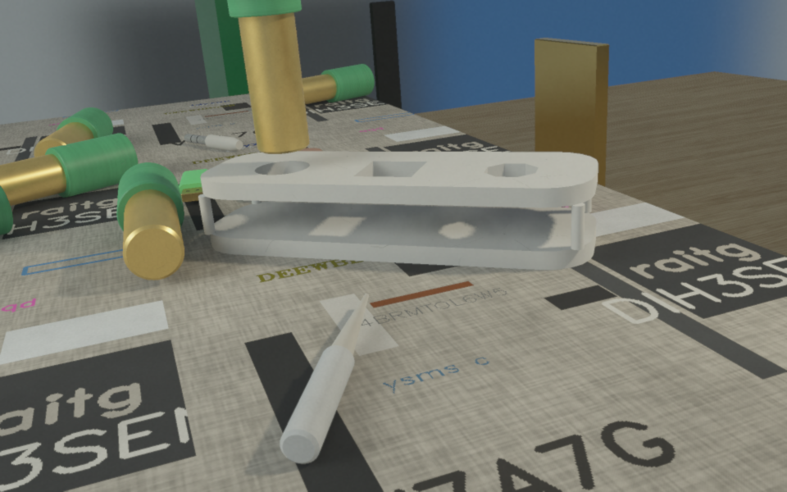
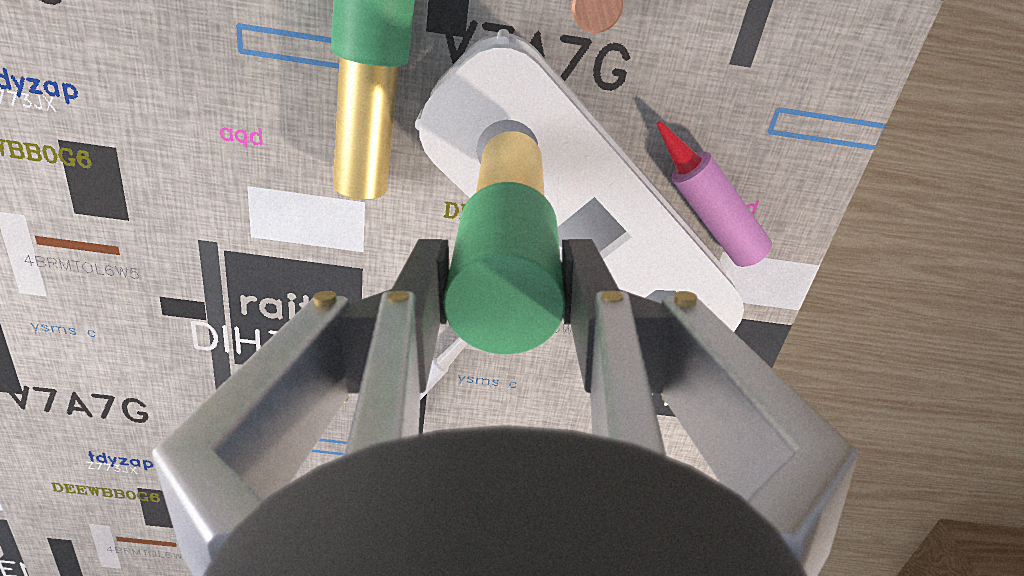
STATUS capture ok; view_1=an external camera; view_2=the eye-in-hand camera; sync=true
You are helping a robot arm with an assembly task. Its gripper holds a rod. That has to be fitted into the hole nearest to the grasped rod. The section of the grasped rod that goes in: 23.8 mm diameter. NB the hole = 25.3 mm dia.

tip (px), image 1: (284, 148)
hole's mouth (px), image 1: (282, 167)
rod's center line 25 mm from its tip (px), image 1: (276, 93)
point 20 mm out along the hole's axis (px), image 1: (276, 124)
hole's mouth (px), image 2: (507, 150)
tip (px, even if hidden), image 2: (512, 159)
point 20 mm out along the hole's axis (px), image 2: (507, 167)
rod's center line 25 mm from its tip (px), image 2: (510, 184)
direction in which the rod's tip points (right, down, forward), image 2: [0.03, -0.53, 0.85]
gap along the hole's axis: 9 mm
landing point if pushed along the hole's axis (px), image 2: (512, 152)
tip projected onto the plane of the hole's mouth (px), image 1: (286, 167)
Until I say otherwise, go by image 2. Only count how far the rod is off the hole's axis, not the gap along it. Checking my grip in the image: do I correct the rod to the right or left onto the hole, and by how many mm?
Left, 2 mm
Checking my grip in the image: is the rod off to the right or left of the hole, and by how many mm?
Right, 2 mm
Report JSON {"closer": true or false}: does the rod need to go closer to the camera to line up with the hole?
{"closer": true}
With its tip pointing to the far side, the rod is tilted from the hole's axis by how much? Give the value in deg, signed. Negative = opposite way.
-1
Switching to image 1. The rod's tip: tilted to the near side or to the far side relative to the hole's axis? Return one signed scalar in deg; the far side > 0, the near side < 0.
1
